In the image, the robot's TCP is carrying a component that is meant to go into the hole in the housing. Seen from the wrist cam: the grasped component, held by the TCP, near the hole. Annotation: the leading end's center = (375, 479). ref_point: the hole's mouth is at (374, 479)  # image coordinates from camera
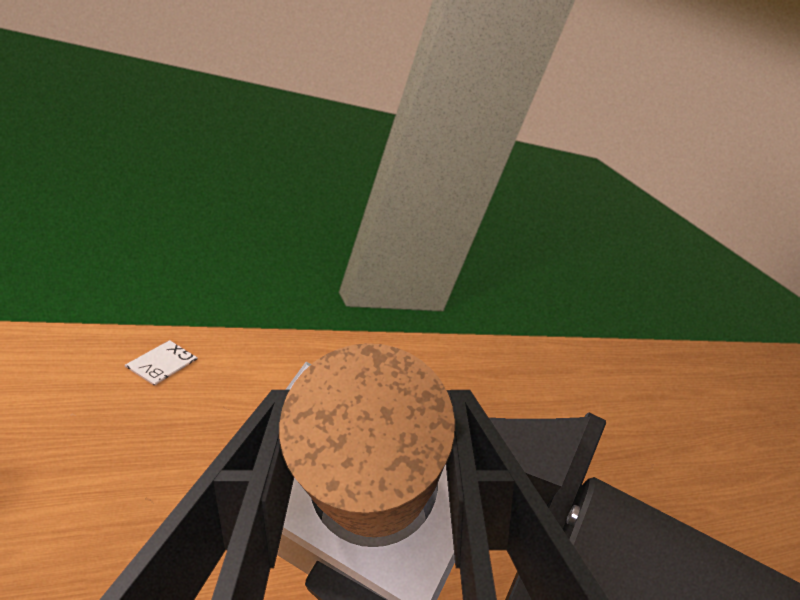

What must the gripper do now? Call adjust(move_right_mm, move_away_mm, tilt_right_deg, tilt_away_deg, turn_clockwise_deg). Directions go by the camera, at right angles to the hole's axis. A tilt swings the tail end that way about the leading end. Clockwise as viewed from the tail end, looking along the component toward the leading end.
adjust(-0.3, 0.2, 2, 4, 0)
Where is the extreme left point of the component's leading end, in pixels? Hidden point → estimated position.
(320, 479)
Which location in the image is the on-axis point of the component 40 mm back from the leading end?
(367, 427)
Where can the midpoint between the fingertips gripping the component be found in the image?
(371, 420)
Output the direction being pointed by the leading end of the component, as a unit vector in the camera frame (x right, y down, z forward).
[0.00, 0.50, 0.87]
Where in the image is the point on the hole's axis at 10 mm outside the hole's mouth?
(374, 466)
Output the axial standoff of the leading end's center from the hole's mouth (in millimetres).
1.1 mm
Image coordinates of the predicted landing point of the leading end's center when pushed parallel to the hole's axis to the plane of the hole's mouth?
(375, 480)
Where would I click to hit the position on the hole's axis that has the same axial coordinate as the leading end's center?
(374, 478)
